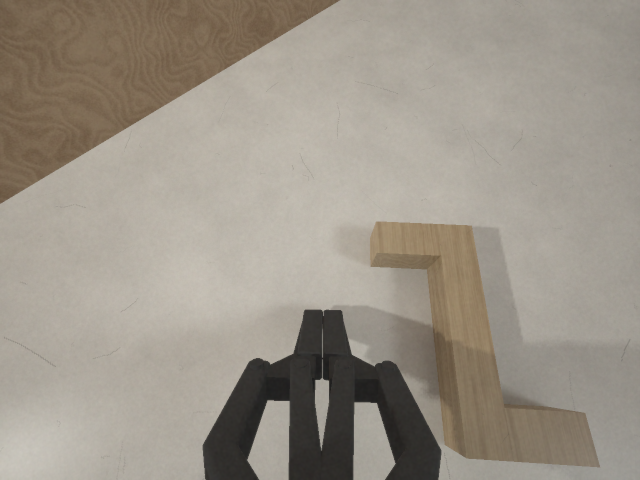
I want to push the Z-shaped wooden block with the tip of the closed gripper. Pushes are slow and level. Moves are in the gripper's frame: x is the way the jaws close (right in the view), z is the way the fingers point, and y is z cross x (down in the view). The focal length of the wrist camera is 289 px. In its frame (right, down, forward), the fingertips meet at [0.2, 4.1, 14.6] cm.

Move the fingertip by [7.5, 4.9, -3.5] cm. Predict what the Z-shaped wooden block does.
It slides, and turns counterclockwise by about 20° (seen from above).
